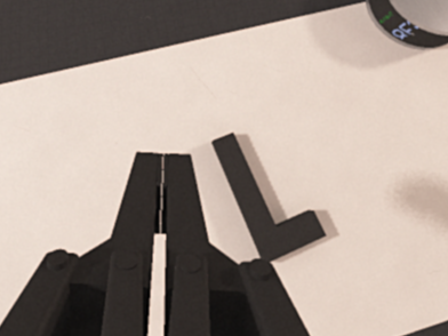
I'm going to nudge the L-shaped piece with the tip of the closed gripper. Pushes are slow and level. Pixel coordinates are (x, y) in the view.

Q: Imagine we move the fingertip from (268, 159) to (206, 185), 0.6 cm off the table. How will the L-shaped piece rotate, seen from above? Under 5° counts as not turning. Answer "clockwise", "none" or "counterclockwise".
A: counterclockwise
